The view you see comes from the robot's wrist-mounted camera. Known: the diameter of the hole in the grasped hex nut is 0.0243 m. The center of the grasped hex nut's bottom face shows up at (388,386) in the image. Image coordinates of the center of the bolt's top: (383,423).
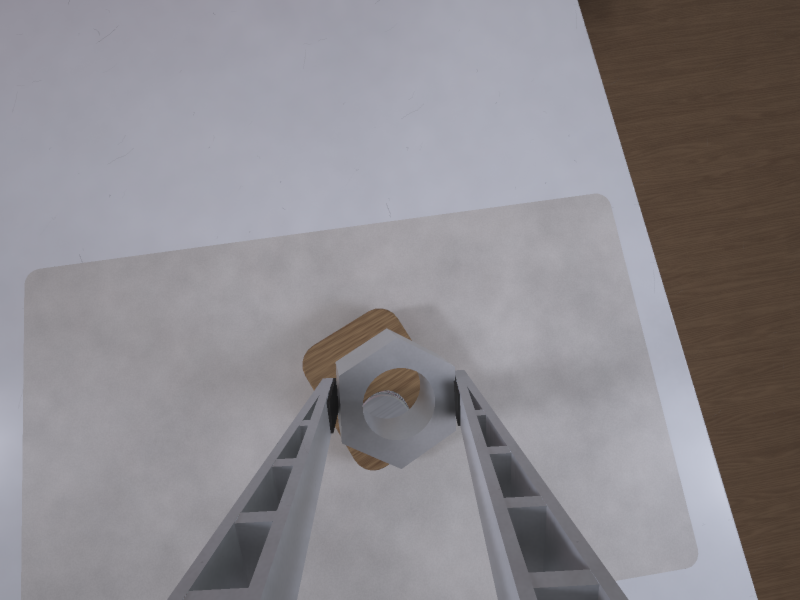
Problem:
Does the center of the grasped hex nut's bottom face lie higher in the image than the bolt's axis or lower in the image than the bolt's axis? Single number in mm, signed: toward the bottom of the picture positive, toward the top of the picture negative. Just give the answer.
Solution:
-14.7
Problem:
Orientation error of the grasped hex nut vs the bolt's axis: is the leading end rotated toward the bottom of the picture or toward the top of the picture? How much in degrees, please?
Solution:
Up, 15°
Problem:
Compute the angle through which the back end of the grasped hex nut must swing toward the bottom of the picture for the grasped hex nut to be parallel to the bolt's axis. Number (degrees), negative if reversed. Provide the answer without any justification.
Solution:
-15
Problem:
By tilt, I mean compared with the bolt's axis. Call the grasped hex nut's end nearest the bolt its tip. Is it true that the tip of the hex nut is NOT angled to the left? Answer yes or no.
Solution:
no
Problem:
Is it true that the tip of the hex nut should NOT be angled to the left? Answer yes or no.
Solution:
yes
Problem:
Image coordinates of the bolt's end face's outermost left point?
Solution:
(357,423)
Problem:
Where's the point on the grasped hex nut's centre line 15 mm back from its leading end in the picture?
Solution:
(396,399)
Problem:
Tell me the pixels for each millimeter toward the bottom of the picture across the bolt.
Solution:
2.5
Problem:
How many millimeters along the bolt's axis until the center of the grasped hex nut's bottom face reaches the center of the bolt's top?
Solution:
Unclear from nearly end-on: probably 14 to 33 mm. A side view would help.
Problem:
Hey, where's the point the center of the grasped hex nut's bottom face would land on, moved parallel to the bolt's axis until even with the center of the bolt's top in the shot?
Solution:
(389,386)
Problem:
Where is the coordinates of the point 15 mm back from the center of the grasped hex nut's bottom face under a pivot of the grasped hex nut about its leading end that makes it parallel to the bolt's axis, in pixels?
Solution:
(388,387)
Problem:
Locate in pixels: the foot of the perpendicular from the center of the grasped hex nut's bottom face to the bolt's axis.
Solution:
(383,427)
